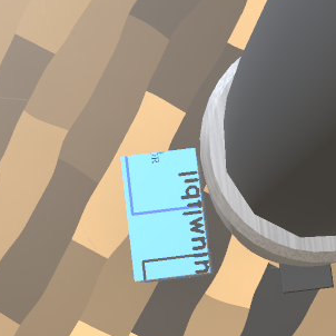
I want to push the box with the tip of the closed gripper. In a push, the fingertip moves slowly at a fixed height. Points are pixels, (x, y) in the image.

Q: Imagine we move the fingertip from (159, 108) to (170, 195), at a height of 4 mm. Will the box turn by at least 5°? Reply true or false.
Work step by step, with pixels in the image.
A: In the image, it goes mostly down.
The center of mass is at (169, 219). Projected to the push's height, it's at (173, 222).
The push's line passes through the center of mass.
Pushing down, through the center of mass, slides it with almost no turn.
Answer: false
